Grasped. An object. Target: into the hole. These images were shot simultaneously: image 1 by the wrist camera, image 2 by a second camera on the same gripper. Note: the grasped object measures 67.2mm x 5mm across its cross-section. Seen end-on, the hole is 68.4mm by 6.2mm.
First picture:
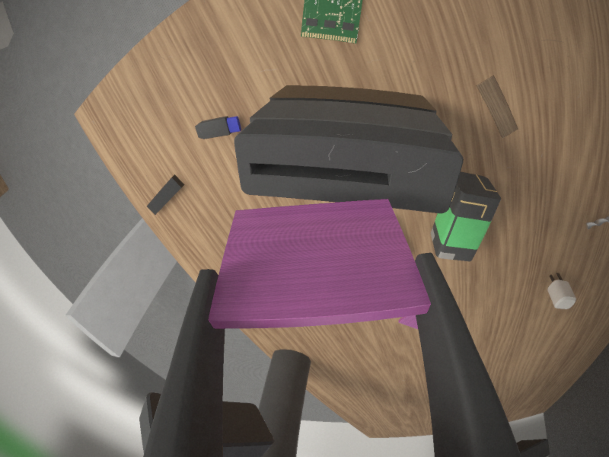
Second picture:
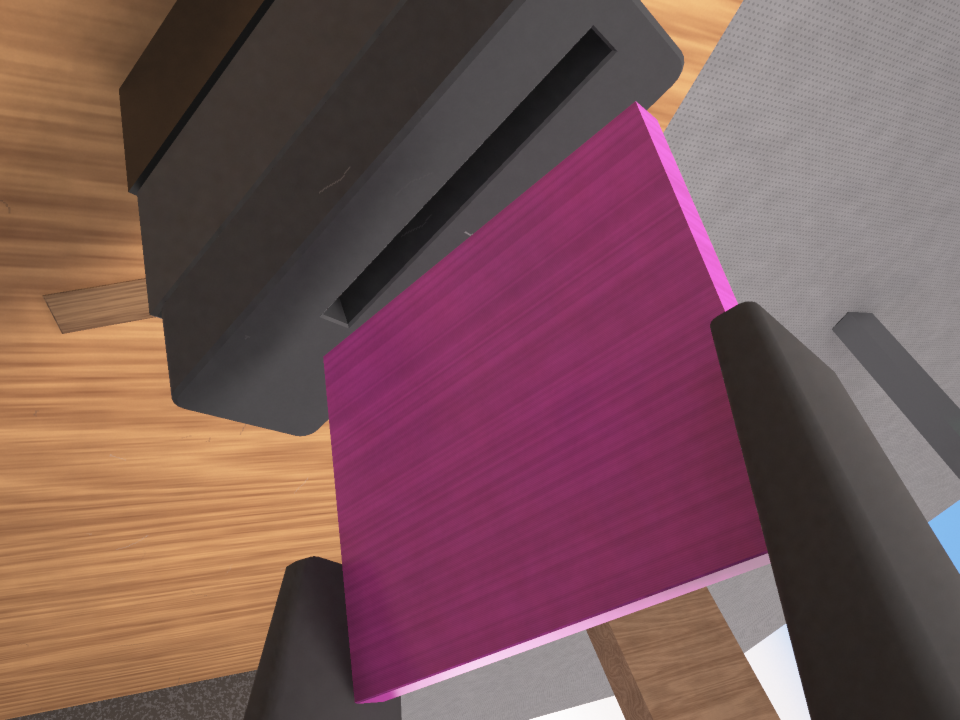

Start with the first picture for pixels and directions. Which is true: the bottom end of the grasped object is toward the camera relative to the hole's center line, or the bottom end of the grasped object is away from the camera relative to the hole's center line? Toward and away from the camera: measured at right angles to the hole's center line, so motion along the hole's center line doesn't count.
Away

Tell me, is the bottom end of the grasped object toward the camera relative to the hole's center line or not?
No

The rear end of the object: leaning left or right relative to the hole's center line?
Right

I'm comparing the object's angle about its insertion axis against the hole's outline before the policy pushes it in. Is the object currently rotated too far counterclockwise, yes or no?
Yes.

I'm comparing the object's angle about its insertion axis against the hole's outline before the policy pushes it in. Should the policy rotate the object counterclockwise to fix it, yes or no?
No.
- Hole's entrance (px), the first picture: x=318, y=173
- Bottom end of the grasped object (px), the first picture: x=312, y=208
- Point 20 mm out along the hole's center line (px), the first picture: x=311, y=195
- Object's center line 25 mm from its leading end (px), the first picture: x=315, y=248
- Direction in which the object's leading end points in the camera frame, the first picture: [-0.02, -0.64, 0.77]
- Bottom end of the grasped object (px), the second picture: x=465, y=254
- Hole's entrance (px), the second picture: x=455, y=195
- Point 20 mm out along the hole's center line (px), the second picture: x=495, y=272
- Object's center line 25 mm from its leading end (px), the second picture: x=497, y=398
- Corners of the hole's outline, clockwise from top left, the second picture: x=592, y=29, x=613, y=52, x=348, y=326, x=323, y=316
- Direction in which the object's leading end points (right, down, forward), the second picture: [-0.18, -0.85, 0.50]
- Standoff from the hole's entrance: 20 mm
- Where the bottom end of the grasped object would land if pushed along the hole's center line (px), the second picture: x=427, y=177
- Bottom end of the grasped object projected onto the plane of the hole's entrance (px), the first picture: x=318, y=185

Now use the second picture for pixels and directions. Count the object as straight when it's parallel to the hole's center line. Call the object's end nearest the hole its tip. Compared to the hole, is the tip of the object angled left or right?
Right.

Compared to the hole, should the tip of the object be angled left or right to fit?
Left.
